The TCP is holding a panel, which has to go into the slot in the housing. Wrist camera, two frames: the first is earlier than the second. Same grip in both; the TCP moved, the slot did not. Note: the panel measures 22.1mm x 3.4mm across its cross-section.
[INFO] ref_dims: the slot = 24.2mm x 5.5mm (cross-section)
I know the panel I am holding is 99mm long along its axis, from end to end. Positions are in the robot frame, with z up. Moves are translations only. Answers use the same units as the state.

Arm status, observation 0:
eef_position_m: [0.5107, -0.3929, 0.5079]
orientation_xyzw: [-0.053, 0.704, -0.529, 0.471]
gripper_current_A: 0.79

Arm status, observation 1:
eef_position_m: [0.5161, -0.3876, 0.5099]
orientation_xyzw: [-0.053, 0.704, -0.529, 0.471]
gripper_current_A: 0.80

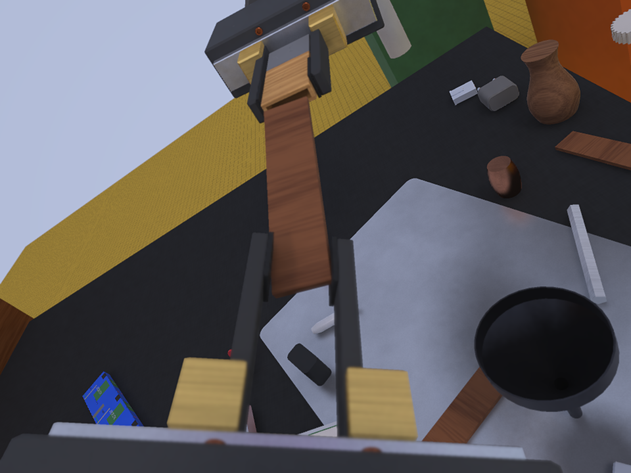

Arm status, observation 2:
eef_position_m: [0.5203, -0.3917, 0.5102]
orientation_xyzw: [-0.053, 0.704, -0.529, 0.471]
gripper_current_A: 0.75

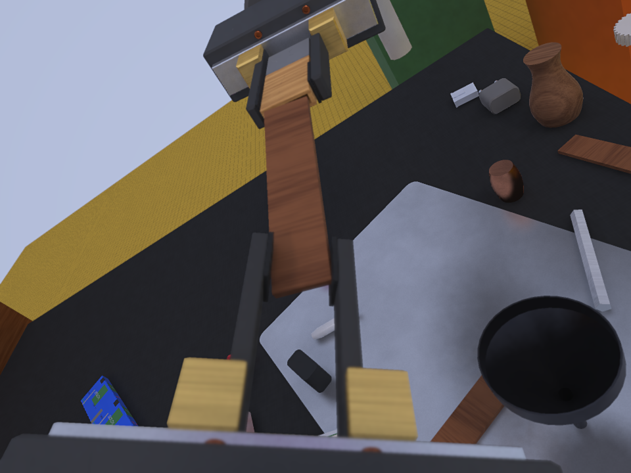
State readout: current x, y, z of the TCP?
[0.5203, -0.3917, 0.5102]

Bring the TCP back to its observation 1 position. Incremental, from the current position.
[-0.0042, 0.0041, -0.0003]

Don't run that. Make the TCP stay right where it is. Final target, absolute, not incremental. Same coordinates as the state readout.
[0.5203, -0.3917, 0.5102]
